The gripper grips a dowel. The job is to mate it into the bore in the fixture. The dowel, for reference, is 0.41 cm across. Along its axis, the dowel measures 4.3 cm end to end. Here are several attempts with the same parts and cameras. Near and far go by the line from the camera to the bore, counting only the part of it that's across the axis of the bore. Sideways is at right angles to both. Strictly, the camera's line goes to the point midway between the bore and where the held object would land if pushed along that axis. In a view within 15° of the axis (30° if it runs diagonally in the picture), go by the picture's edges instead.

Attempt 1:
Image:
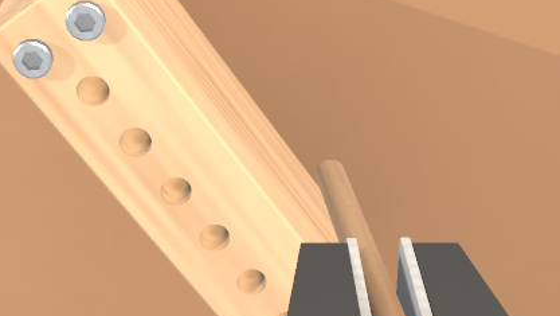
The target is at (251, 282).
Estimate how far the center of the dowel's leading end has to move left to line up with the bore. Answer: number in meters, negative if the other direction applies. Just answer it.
0.0136
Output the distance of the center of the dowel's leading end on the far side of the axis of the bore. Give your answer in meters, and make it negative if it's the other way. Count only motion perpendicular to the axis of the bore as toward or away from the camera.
-0.0156
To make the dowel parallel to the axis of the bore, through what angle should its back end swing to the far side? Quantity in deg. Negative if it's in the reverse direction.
-1

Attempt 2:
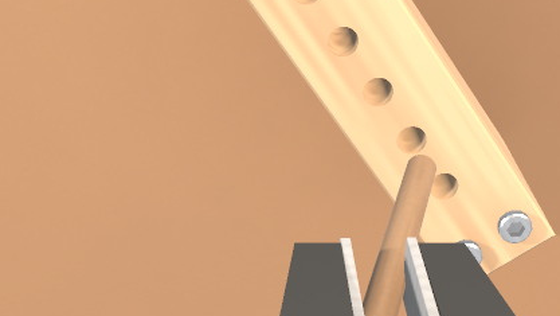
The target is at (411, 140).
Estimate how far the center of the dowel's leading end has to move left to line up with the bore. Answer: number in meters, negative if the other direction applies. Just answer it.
0.0000
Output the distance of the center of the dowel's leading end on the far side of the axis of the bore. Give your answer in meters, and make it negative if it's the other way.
0.0000

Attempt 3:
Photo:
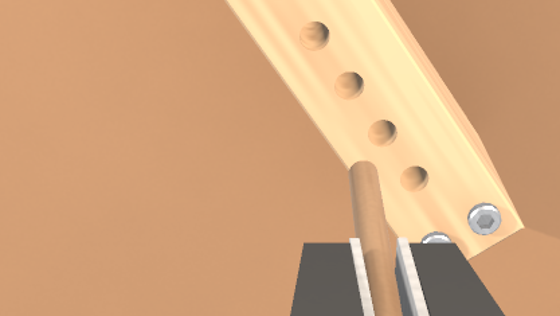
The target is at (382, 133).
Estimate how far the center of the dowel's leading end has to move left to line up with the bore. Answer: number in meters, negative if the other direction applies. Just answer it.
-0.0041

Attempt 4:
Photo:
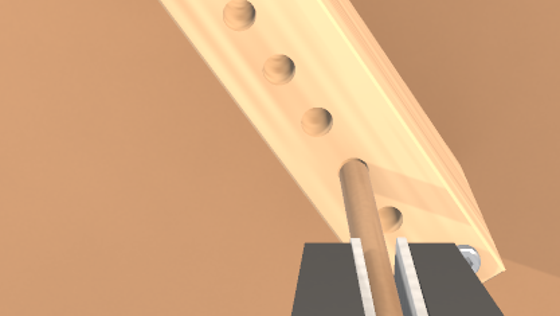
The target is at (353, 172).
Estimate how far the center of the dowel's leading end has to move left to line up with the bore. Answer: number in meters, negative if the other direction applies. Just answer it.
0.0000
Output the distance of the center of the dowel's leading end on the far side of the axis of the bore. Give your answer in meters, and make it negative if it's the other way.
0.0000
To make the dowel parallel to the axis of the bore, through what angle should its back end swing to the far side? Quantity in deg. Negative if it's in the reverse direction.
0

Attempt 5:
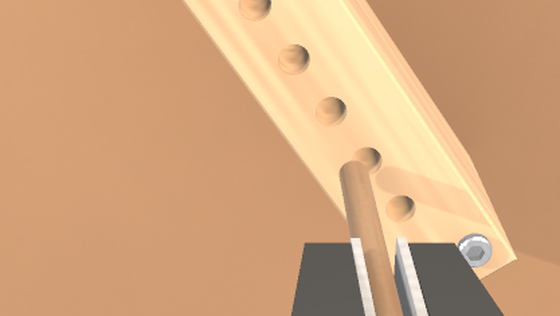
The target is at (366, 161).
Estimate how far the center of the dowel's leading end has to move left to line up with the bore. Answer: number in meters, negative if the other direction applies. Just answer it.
-0.0021
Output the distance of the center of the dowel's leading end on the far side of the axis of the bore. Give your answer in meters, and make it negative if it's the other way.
0.0002
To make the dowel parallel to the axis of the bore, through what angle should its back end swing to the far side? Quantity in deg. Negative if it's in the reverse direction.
0

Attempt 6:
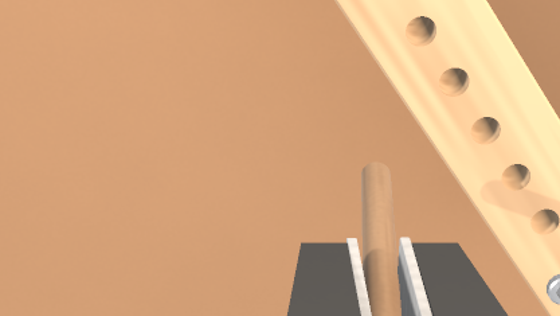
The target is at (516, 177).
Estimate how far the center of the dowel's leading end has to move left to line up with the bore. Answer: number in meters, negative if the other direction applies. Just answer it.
-0.0183
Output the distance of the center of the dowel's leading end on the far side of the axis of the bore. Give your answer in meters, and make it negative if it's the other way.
-0.0132
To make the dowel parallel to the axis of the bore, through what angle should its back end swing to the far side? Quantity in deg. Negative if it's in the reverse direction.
2

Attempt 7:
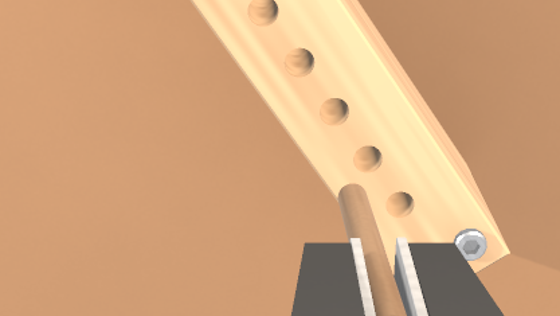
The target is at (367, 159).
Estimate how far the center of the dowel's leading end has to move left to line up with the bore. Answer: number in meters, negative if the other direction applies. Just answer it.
-0.0035
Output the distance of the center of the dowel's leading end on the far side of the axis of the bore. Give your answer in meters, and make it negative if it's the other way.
0.0001
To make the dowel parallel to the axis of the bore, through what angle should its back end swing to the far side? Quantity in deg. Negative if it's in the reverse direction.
5

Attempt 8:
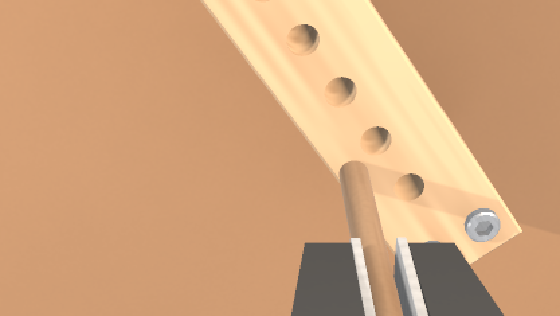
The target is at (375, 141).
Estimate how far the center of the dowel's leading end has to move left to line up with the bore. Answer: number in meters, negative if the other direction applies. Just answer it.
-0.0046
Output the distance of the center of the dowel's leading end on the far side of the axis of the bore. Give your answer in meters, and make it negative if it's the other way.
0.0030
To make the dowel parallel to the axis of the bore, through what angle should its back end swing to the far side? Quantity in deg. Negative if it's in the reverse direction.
5
